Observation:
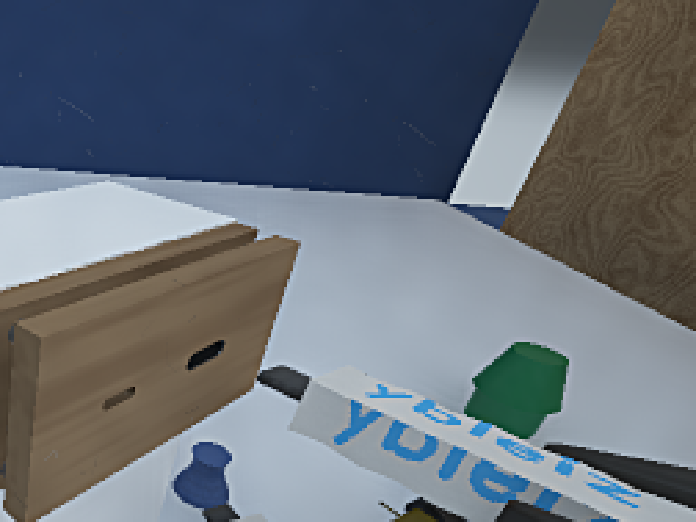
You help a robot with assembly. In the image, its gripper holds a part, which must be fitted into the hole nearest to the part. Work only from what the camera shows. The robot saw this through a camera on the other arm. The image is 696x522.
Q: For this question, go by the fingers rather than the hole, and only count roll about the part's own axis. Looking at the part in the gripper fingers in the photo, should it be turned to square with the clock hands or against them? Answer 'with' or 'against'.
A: against

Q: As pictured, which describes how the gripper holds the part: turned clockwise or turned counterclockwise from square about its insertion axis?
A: It's held turned clockwise from square.

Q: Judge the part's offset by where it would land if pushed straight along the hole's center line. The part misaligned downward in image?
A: No

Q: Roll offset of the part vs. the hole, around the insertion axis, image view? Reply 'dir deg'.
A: cw 10

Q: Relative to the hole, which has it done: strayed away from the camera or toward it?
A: away

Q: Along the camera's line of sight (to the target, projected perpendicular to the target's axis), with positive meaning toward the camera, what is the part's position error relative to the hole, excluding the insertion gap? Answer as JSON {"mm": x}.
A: {"mm": -5.0}
